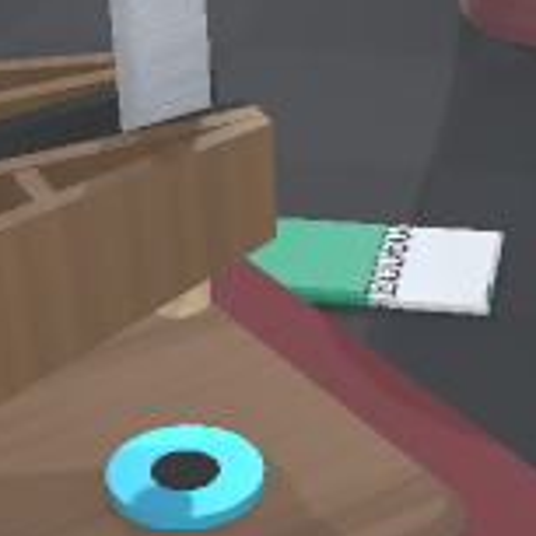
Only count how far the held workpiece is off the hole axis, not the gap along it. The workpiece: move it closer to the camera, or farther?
Closer

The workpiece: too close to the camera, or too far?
Too far

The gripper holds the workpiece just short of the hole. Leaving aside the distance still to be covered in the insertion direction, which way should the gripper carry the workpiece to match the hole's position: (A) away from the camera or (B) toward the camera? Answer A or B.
B

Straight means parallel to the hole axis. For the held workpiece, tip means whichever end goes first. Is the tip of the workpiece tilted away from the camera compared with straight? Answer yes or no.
yes

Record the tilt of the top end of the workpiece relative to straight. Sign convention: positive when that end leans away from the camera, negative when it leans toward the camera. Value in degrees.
-2.9°
